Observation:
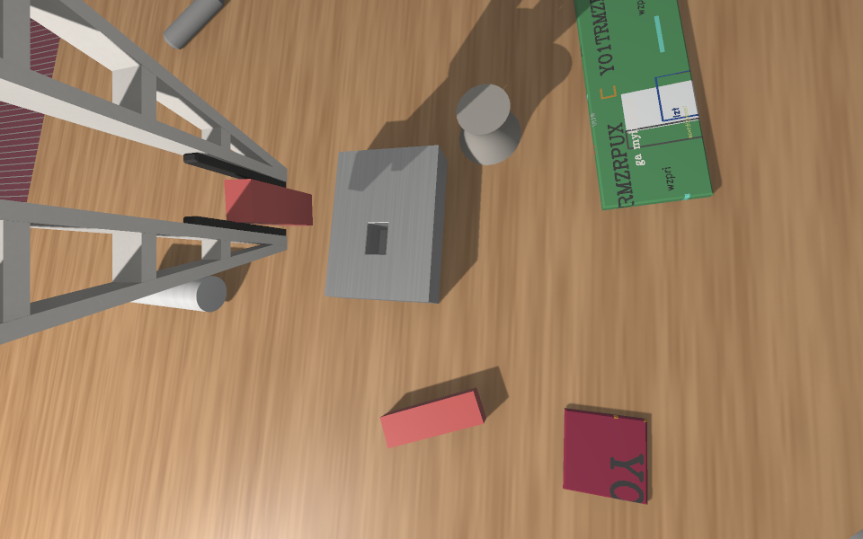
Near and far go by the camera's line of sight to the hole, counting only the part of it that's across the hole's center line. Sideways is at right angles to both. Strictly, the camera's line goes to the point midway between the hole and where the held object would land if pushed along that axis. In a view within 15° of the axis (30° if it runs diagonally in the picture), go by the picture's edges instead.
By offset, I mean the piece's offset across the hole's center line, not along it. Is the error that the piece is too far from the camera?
Yes
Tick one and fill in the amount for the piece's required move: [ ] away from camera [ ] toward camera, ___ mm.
Toward camera, 24.2 mm
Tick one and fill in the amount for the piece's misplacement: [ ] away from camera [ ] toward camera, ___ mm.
Away from camera, 24.2 mm
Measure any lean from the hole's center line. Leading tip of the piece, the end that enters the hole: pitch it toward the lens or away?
Toward the lens
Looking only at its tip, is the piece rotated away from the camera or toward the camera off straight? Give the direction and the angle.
Away from the camera, 14°
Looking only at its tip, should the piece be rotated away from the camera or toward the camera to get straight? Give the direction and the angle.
Toward the camera, 14°
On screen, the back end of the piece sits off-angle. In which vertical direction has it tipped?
Down
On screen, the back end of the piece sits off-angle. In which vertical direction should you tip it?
Up
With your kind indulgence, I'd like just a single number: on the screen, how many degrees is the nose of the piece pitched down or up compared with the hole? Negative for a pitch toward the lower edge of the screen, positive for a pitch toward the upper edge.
+7°
